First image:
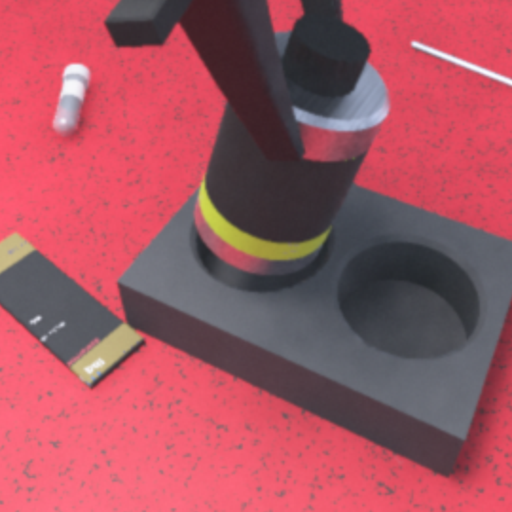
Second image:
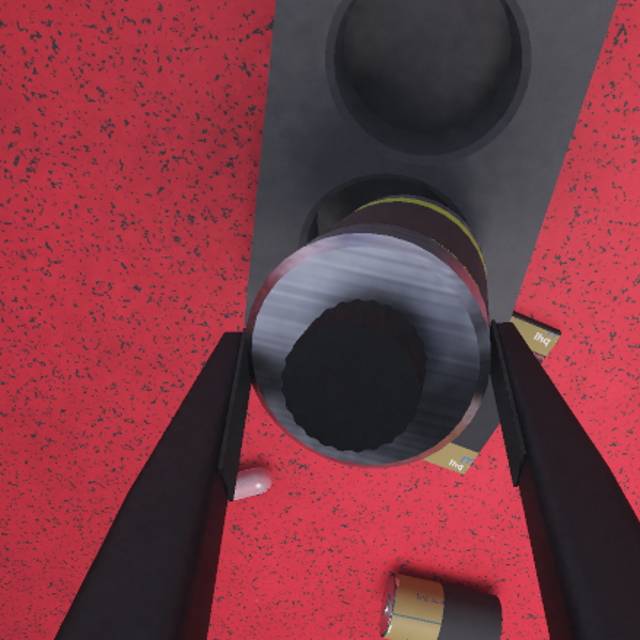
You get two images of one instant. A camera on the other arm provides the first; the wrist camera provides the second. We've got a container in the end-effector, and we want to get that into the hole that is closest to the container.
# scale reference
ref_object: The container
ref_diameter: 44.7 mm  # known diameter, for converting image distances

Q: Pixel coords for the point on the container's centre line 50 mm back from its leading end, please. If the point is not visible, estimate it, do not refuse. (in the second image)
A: (377, 331)
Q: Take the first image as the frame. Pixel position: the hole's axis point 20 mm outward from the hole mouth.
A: (262, 194)
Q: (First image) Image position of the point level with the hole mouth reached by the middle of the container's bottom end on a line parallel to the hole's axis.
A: (258, 245)
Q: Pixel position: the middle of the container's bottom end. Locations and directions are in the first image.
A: (258, 226)
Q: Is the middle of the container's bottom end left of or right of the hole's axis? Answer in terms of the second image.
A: Right
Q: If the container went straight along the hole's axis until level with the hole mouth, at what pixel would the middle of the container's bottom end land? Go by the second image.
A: (406, 258)
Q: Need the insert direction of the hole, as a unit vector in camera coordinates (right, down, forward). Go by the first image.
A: [-0.04, 0.73, 0.69]
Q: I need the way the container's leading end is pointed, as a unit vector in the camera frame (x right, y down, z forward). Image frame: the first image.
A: [-0.30, 0.71, 0.64]
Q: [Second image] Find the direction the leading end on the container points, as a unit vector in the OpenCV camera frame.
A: [0.11, -0.23, 0.97]
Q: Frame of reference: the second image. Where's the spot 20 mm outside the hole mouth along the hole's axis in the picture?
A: (382, 292)
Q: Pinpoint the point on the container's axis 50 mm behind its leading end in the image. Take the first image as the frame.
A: (302, 115)
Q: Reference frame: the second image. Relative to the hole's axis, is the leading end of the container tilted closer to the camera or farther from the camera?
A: Farther
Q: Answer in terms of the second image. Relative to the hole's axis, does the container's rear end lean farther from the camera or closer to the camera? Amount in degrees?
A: Closer, 14.2 degrees
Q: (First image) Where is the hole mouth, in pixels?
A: (262, 233)
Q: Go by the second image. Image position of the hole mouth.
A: (386, 258)
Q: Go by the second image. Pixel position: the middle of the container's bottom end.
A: (405, 274)
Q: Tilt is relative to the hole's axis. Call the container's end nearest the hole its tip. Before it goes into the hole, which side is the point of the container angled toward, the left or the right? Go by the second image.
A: It's angled toward the right.
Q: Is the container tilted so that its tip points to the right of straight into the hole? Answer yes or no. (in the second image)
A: yes
